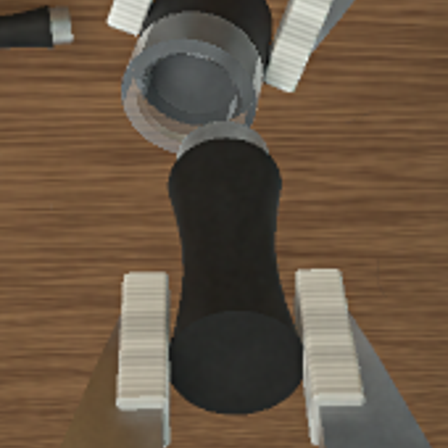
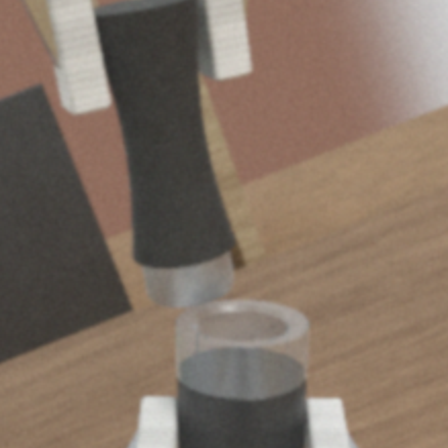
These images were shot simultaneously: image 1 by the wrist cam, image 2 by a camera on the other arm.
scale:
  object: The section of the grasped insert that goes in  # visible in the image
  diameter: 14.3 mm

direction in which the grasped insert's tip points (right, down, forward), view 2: [0.17, 0.90, 0.39]
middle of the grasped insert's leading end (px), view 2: [191, 289]
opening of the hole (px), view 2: [242, 321]

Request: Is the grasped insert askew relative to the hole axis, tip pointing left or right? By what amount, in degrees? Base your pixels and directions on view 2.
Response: right, 8.5°

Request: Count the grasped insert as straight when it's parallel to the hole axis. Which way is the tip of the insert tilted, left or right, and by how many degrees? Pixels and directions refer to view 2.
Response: Right, 8.5 degrees

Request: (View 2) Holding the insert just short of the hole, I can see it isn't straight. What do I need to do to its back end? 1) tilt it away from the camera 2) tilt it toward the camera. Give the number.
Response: 1

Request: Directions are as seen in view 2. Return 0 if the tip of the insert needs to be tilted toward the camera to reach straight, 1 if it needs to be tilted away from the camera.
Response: 0
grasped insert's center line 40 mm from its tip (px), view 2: [147, 42]
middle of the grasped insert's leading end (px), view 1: [222, 159]
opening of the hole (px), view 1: [188, 99]
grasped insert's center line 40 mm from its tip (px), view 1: [234, 333]
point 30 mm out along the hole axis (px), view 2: [244, 132]
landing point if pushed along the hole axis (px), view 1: [225, 146]
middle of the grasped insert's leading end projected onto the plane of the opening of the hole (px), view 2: [191, 309]

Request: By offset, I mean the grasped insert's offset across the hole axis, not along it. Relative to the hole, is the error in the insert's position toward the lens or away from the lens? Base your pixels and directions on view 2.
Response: Away from the lens
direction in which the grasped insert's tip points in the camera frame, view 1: [0.03, -0.54, 0.84]
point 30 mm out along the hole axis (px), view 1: [151, 219]

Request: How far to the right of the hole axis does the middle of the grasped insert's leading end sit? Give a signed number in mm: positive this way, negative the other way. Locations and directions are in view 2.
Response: -8

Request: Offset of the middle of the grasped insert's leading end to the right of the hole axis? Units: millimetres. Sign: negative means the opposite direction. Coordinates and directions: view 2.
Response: -8

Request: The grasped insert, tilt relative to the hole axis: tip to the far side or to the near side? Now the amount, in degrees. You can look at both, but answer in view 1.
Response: far side, 4.4°
